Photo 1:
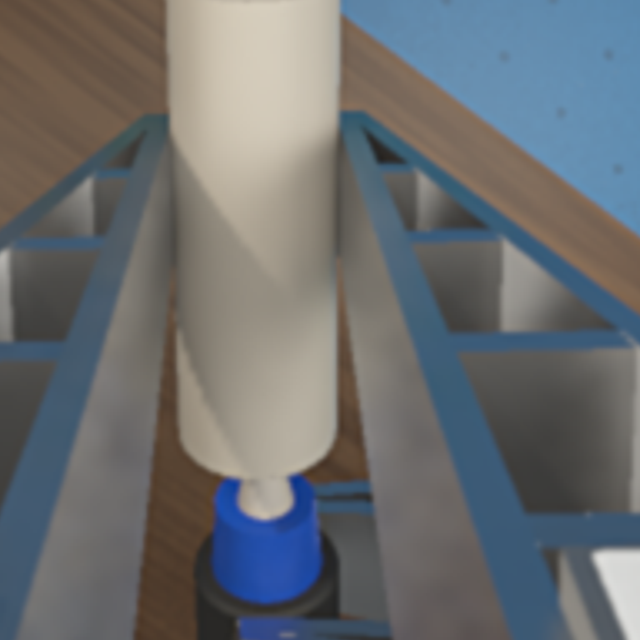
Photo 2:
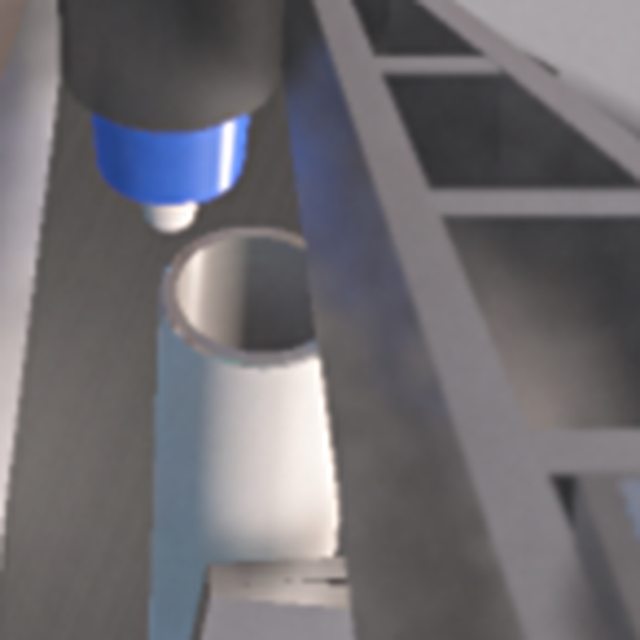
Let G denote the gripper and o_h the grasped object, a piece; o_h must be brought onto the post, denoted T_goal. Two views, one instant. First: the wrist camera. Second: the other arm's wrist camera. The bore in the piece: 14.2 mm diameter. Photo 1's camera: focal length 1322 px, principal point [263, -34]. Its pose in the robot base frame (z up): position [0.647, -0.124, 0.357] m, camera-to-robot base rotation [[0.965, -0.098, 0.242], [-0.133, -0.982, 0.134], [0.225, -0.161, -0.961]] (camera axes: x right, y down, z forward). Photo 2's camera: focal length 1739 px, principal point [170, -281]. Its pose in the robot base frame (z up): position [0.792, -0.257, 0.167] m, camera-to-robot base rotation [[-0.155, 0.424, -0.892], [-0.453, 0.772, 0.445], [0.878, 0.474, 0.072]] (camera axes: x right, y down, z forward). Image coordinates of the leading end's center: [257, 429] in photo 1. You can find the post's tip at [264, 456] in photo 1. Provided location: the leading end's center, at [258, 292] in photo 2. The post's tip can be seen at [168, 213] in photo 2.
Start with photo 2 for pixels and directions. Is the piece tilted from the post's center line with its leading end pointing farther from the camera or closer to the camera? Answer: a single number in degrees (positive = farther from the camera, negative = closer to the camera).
1

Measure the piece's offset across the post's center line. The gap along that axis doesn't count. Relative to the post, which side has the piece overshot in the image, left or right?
Right

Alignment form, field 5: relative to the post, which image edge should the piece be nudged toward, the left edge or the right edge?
Left edge

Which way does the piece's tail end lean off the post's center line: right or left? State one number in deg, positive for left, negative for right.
1

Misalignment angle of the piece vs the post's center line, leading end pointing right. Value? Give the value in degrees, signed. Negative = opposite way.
1
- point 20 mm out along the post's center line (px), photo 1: [261, 309]
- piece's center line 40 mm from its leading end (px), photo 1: [253, 90]
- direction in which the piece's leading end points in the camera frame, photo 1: [0.01, 0.96, 0.29]
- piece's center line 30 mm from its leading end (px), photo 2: [243, 536]
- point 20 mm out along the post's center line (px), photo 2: [166, 389]
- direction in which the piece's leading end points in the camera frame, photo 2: [0.03, -0.91, -0.42]
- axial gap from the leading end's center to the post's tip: 10.0 mm
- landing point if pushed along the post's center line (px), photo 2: [262, 202]
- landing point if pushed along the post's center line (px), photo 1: [259, 504]
